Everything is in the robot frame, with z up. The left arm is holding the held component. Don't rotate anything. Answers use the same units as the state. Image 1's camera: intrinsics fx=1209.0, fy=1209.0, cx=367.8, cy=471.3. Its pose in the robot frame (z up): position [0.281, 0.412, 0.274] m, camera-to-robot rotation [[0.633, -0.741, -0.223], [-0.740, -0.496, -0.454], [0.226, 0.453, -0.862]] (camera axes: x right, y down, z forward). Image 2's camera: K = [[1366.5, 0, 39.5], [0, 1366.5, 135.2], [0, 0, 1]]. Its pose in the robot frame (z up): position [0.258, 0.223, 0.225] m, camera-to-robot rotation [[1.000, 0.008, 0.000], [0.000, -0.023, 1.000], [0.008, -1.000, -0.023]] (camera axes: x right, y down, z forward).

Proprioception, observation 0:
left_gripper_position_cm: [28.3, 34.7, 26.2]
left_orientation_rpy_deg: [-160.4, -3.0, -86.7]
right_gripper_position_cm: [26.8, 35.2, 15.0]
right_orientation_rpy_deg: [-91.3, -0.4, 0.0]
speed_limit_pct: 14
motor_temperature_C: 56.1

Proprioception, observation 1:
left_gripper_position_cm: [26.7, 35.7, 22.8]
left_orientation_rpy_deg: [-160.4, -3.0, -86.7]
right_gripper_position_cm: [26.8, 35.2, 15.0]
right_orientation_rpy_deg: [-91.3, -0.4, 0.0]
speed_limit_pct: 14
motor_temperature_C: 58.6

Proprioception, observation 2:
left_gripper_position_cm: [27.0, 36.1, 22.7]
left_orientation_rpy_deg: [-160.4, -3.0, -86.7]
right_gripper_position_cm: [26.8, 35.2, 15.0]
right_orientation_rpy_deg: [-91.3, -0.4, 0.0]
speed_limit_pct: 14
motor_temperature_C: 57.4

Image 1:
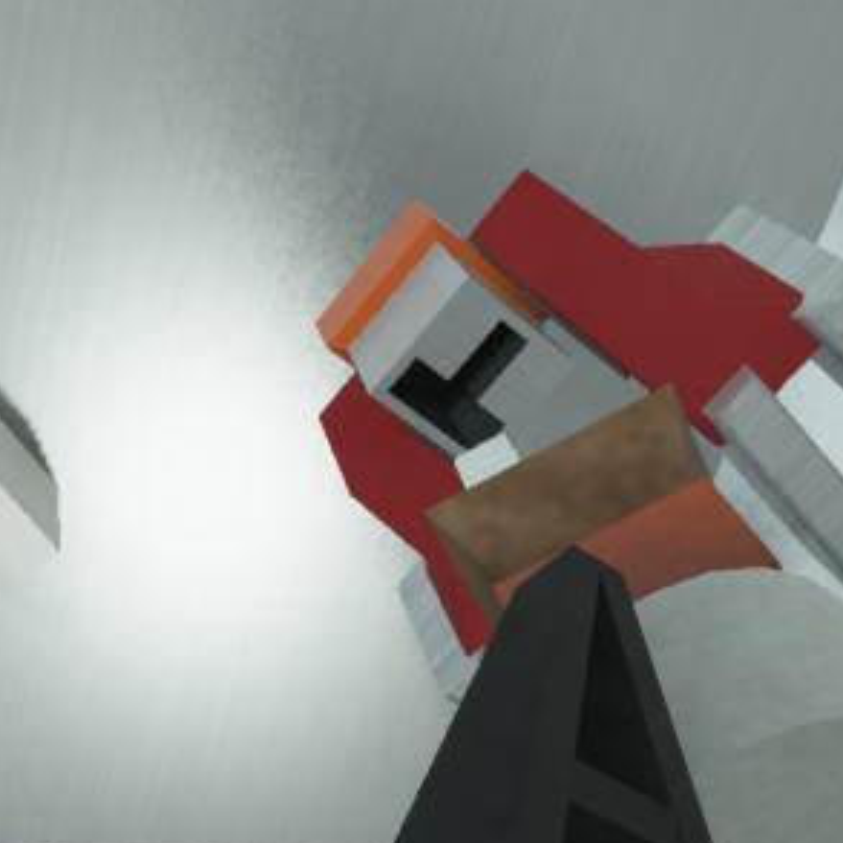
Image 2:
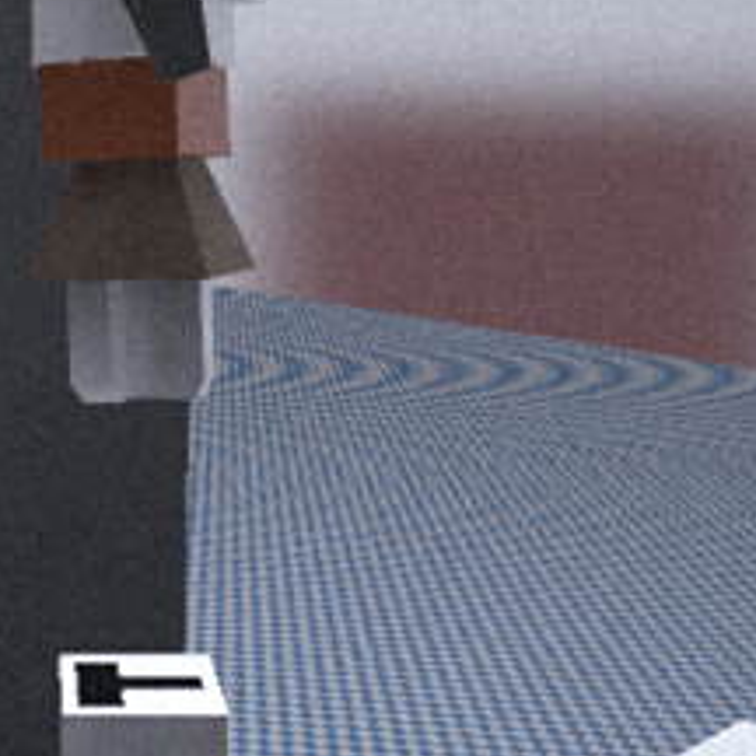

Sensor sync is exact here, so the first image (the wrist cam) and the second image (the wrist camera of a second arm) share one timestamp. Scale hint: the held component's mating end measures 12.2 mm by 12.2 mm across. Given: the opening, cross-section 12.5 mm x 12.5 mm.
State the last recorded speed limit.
14%
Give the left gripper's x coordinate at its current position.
27.0
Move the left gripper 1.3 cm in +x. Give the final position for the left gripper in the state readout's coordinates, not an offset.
[28.3, 36.1, 22.7]
